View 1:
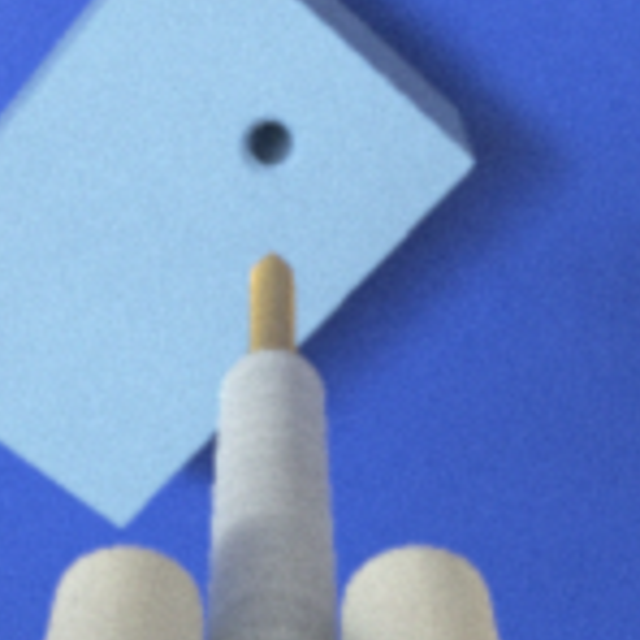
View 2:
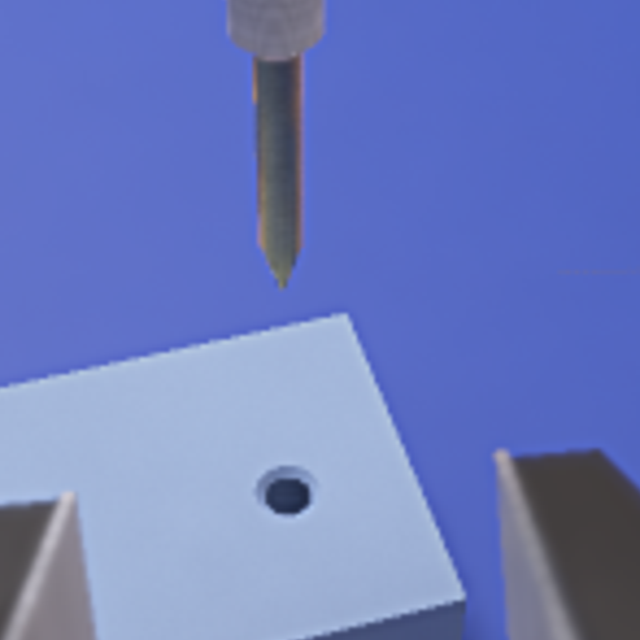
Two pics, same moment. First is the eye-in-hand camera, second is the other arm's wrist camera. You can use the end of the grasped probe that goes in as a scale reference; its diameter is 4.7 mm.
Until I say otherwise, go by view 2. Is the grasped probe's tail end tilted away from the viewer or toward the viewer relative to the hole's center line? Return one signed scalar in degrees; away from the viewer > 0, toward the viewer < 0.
0
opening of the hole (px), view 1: (271, 146)
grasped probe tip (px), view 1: (272, 253)
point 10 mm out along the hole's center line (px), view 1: (270, 171)
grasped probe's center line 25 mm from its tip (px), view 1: (272, 350)
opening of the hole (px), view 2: (288, 491)
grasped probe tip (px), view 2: (282, 287)
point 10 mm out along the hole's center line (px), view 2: (286, 440)
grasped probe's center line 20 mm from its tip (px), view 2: (279, 146)
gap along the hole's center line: 36.6 mm
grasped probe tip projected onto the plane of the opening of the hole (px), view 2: (287, 494)
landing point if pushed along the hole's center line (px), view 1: (272, 149)
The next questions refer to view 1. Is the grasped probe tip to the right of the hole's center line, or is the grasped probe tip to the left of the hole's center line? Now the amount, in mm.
right, 0.2 mm
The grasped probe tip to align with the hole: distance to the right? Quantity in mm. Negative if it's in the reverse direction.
-0.2
